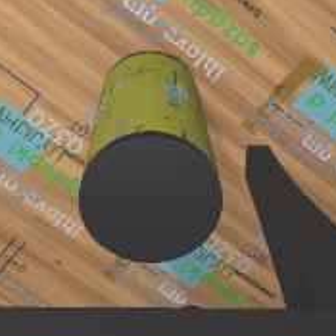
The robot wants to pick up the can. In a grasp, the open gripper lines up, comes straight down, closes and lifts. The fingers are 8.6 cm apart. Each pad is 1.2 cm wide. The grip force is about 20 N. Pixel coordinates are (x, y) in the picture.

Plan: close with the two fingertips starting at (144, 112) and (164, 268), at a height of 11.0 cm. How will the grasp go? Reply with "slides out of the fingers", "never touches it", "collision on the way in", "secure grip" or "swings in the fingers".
secure grip
